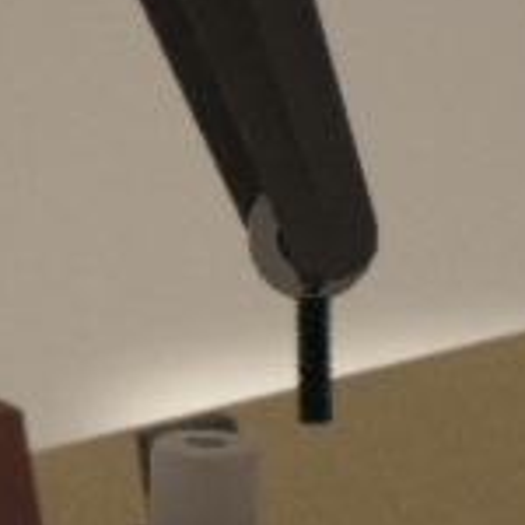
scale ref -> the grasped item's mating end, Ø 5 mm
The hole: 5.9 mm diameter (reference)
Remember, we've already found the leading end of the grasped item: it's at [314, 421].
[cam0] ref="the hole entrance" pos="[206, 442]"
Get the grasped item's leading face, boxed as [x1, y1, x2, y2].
[297, 418, 333, 425]

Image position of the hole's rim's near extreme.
[205, 447]

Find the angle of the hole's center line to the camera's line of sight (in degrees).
76°

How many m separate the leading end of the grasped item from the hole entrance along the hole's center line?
0.0014 m

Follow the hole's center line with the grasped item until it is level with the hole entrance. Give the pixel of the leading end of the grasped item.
[314, 432]

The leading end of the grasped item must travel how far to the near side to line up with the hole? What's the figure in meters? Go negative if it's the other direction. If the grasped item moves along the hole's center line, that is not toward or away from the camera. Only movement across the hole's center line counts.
0.0091

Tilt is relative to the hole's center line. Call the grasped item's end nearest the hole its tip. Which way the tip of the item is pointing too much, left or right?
It points too much to the right.

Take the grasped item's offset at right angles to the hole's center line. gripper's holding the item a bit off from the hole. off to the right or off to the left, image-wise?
to the right

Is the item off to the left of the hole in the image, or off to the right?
It's off to the right.
